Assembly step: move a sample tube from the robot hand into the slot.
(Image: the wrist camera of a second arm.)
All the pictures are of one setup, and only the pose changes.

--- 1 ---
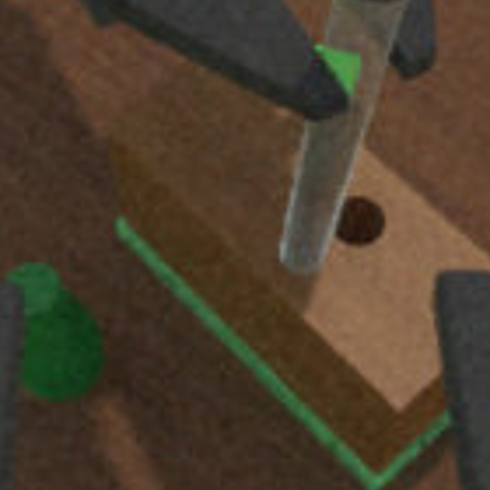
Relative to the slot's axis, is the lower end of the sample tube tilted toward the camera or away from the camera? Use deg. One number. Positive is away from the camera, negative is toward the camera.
2

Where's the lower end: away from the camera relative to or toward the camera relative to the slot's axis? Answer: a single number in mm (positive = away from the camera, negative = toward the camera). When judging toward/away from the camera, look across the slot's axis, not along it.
-9.9
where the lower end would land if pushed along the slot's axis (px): x=301, y=260

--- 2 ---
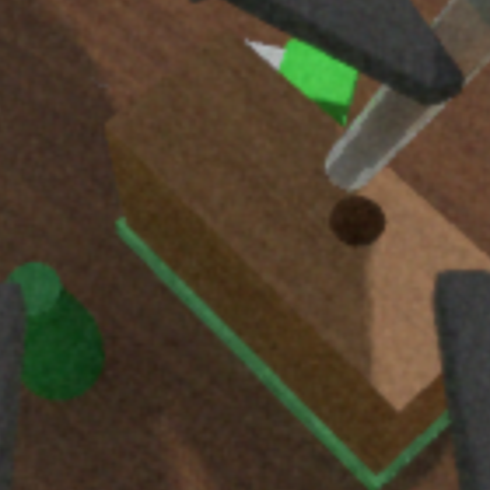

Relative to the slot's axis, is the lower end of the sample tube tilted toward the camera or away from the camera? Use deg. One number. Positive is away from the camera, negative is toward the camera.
13

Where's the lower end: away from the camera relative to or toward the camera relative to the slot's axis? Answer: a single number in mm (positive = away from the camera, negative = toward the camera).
4.0
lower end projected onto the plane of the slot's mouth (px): x=343, y=200
